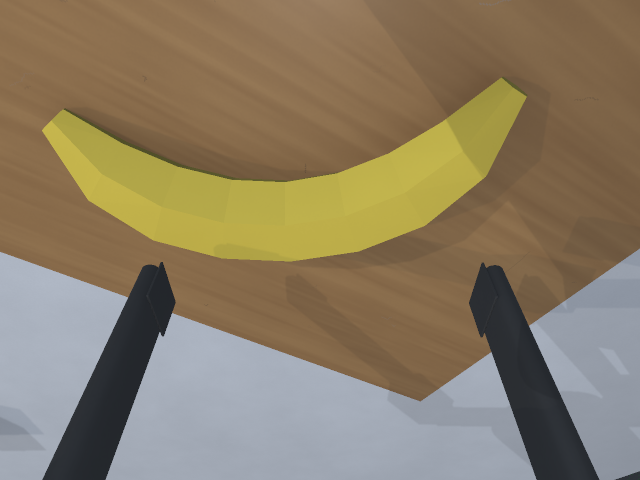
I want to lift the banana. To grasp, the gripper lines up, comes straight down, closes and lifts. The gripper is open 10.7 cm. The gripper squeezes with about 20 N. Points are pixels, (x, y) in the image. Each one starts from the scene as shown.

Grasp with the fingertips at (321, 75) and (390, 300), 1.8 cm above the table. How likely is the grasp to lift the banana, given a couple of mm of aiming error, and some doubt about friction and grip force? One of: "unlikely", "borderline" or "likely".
borderline

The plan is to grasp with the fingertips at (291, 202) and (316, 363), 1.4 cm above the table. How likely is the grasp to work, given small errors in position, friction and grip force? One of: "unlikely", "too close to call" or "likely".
unlikely

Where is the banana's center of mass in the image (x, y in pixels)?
(287, 196)

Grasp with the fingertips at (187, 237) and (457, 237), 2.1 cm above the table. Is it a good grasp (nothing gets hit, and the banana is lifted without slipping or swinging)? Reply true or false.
false

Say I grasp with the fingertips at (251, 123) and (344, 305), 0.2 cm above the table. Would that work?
Yes.

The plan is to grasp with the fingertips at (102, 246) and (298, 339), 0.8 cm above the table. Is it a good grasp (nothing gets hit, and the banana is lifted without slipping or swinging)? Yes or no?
No

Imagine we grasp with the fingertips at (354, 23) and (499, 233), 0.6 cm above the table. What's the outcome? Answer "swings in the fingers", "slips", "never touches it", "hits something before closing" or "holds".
holds
